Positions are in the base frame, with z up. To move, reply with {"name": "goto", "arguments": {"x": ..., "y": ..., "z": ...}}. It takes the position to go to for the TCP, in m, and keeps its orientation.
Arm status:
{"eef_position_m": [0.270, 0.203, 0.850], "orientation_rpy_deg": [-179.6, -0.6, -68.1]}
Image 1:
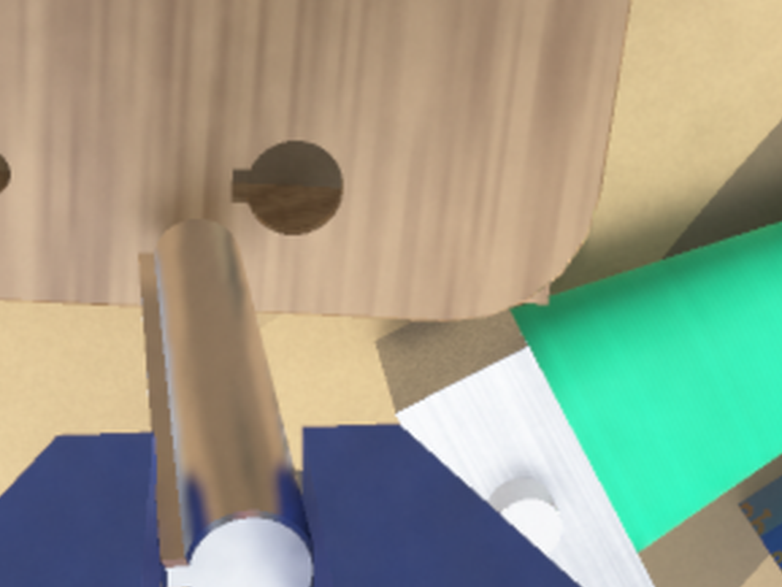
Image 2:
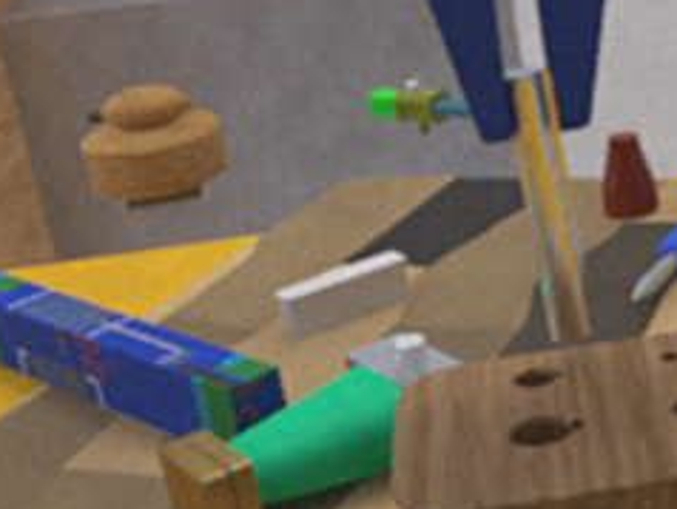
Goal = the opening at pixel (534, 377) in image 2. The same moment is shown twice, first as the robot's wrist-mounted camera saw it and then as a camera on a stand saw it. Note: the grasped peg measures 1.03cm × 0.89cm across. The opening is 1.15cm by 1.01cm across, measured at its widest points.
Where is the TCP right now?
[0.270, 0.203, 0.850]
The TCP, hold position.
{"name": "goto", "arguments": {"x": 0.270, "y": 0.203, "z": 0.850}}
